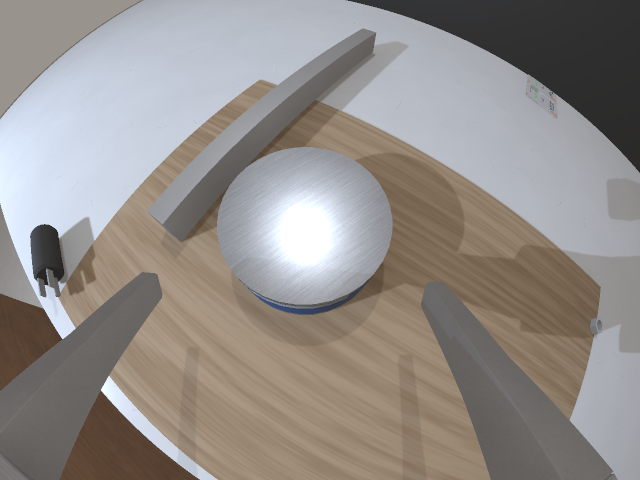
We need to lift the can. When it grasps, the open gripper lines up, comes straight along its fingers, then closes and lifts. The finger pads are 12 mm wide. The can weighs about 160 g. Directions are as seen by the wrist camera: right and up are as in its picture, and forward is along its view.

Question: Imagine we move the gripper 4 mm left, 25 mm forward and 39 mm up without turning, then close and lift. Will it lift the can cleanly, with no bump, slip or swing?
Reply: No.

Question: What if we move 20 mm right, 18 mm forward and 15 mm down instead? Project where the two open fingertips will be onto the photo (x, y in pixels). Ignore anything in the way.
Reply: (222, 314) and (446, 315)
